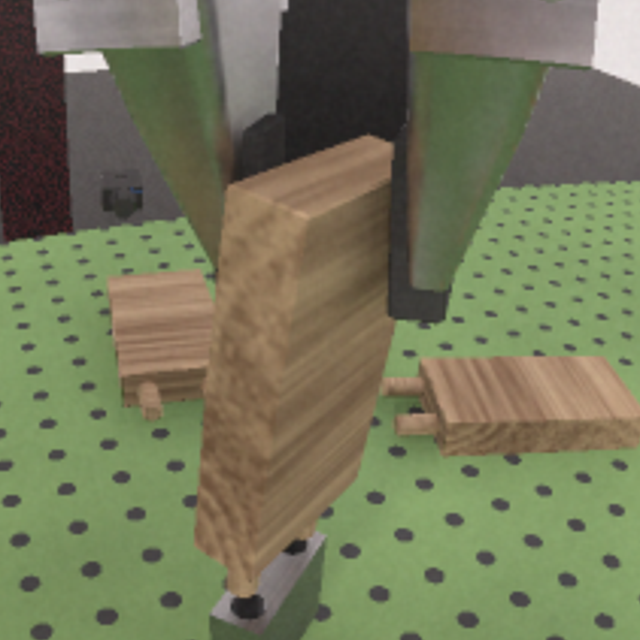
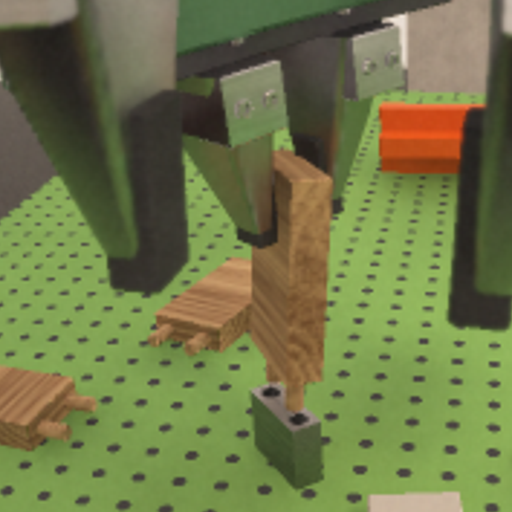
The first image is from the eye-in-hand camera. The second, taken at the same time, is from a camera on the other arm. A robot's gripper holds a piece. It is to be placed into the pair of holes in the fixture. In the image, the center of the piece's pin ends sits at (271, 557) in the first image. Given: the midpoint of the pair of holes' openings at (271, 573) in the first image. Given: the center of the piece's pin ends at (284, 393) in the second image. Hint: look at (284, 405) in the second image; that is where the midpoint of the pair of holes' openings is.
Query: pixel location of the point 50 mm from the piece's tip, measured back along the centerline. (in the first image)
(315, 314)

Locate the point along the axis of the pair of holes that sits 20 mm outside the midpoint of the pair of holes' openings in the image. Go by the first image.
(274, 490)

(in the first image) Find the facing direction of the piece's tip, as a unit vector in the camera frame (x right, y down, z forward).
[-0.16, 0.80, 0.58]

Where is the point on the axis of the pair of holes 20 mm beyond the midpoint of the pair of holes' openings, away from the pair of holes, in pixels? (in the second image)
(280, 348)

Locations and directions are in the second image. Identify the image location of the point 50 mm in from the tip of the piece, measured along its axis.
(288, 238)

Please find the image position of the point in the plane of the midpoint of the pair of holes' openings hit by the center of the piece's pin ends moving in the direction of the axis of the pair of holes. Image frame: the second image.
(284, 405)

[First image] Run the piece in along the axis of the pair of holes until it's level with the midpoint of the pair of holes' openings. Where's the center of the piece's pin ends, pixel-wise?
(271, 573)

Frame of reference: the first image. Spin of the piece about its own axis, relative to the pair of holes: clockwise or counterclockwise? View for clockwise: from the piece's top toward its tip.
Clockwise

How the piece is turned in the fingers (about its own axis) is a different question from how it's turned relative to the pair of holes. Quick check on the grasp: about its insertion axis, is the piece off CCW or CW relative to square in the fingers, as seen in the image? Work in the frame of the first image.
CW

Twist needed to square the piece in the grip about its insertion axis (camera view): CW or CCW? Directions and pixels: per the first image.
CCW

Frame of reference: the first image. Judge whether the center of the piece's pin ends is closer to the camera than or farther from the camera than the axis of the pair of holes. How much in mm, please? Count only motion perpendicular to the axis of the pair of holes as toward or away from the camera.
Closer, 0.2 mm

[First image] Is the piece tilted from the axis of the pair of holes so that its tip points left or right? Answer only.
Left

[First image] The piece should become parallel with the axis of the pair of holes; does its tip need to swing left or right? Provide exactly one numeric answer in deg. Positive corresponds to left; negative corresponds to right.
-5
